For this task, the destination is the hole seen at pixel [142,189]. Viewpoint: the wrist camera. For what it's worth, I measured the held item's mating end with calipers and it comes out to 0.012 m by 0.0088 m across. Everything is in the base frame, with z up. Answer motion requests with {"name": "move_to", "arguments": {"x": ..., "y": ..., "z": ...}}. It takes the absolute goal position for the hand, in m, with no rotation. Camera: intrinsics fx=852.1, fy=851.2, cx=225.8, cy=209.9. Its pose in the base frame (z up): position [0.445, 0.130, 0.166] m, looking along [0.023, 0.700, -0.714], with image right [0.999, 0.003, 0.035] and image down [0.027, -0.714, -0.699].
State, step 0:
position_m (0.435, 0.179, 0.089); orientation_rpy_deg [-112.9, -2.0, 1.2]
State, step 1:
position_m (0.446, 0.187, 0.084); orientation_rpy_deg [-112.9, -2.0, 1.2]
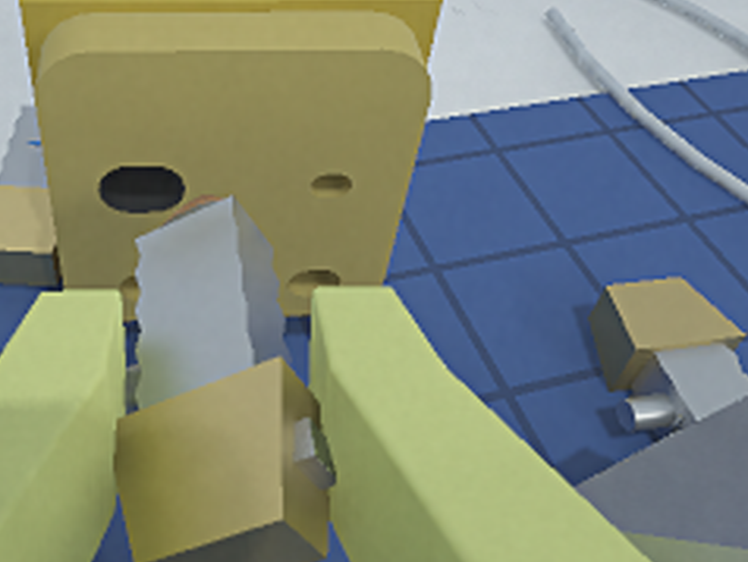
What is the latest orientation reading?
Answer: [-112.9, -2.0, 1.2]
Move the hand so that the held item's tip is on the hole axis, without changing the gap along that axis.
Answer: {"name": "move_to", "arguments": {"x": 0.438, "y": 0.186, "z": 0.078}}
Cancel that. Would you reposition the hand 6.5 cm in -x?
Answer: {"name": "move_to", "arguments": {"x": 0.381, "y": 0.187, "z": 0.084}}
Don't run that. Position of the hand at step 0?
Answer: (0.435, 0.179, 0.089)
